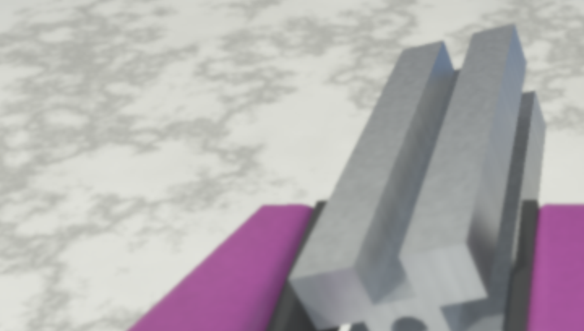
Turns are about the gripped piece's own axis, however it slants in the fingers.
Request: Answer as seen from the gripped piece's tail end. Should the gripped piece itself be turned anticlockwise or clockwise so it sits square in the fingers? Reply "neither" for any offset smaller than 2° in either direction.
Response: Clockwise

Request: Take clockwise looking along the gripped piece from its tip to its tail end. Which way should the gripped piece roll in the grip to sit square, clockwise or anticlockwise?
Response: Anticlockwise

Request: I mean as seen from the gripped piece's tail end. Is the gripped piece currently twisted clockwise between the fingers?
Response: No

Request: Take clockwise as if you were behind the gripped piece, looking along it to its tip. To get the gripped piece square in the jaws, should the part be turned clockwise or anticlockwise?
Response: Clockwise
